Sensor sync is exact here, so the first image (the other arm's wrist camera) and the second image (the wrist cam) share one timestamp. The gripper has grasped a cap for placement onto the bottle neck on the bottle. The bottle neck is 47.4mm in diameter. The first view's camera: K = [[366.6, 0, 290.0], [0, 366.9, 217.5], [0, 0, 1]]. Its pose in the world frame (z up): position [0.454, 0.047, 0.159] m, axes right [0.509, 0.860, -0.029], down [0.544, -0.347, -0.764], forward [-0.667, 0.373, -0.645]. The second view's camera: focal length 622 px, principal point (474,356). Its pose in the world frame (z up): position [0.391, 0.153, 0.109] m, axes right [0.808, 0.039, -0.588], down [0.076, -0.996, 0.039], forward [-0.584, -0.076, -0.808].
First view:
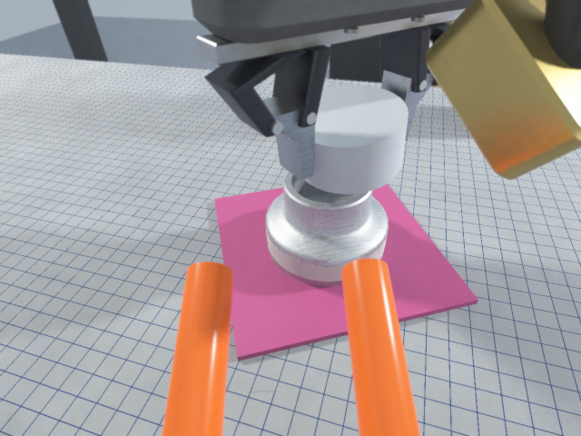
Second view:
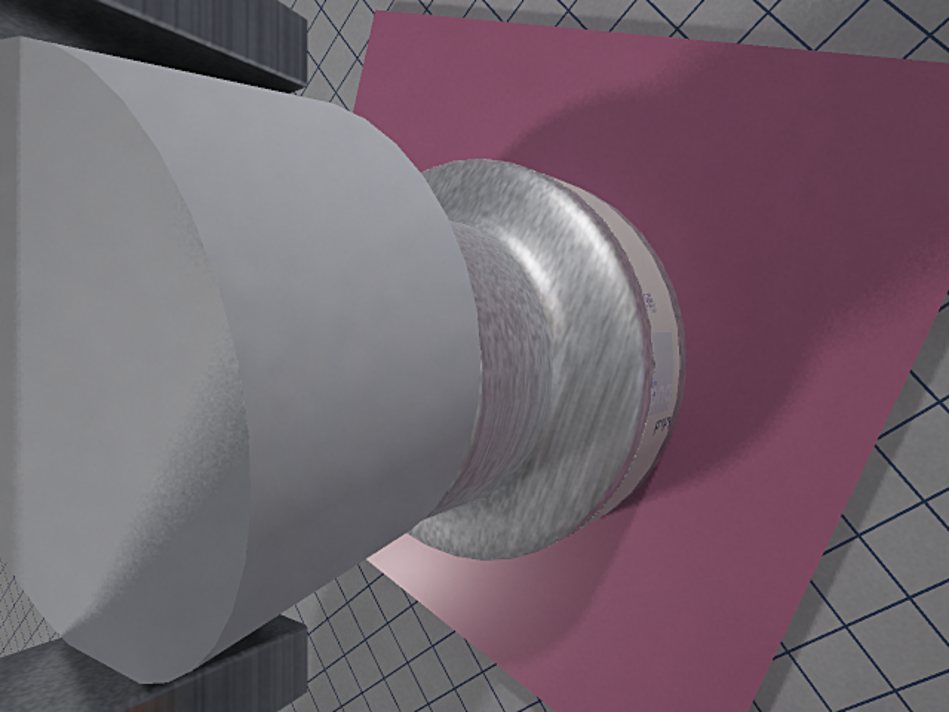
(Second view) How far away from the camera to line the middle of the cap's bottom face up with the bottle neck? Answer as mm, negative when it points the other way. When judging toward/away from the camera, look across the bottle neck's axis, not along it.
9

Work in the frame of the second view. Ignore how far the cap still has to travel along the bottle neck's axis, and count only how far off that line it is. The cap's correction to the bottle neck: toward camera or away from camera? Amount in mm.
Away from camera, 9 mm.

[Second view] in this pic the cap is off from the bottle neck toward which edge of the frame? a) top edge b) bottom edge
a

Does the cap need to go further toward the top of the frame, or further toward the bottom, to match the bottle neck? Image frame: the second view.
Further toward the bottom

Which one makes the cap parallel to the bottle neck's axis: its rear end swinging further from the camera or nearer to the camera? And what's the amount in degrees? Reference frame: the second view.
Further, 2 degrees

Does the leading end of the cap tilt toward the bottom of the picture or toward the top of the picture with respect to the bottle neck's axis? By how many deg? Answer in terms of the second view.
Up, 8 degrees

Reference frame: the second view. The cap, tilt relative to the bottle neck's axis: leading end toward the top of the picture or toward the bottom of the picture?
Up
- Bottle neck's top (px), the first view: (327,180)
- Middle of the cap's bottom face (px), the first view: (348,159)
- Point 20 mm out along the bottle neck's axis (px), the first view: (329,146)
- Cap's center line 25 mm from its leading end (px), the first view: (348,114)
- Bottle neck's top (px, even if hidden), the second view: (343,369)
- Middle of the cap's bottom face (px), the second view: (294,335)
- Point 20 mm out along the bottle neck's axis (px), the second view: (214,379)
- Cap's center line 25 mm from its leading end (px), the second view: (54,381)
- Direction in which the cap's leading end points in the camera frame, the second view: [0.55, -0.18, 0.82]
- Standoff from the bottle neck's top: 15 mm
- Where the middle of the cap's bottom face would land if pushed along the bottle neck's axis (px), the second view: (389,334)
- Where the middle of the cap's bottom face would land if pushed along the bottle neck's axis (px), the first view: (346,185)
